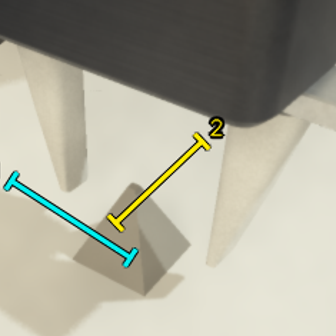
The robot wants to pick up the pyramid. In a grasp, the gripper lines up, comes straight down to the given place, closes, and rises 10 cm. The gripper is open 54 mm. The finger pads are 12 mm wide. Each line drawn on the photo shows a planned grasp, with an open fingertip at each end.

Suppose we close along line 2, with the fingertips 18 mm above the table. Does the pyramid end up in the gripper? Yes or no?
Yes
